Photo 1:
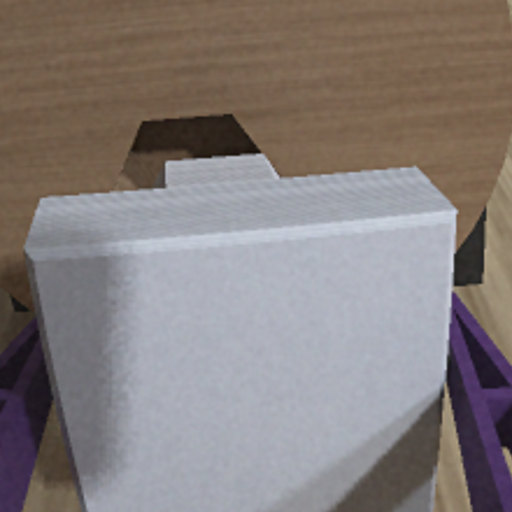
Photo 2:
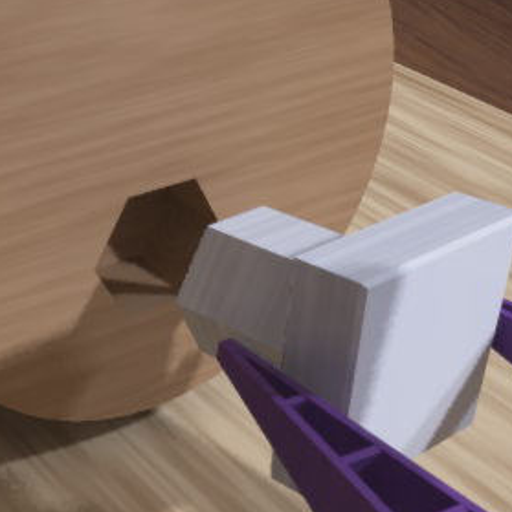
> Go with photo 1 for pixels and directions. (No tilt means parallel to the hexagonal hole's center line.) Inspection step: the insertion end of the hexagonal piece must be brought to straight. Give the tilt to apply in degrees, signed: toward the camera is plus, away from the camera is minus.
8°
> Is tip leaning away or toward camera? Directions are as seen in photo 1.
away
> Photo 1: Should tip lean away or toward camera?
toward
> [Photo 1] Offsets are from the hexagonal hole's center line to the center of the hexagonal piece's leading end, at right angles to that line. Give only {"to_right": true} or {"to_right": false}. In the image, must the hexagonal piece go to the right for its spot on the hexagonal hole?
{"to_right": false}
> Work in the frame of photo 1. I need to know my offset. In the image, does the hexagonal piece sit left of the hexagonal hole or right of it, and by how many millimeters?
Right of it, 5.6 mm
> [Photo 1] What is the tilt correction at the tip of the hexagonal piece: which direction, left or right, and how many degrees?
Right, 8°
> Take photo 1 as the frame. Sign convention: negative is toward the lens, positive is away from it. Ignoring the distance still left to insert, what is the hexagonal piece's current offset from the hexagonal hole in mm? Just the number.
-1.8
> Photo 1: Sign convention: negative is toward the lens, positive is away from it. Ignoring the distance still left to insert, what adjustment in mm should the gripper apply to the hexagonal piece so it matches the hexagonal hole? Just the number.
1.8
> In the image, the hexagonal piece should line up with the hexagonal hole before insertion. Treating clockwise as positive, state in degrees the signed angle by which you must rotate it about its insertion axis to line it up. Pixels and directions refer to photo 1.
-4°
